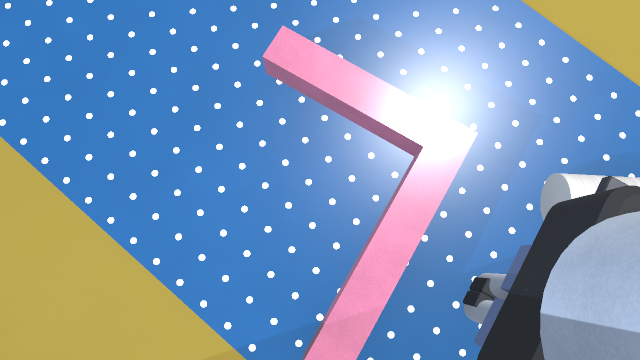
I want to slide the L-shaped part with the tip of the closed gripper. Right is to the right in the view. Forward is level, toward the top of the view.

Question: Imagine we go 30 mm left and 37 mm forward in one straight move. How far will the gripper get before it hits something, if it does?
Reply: About 42 mm
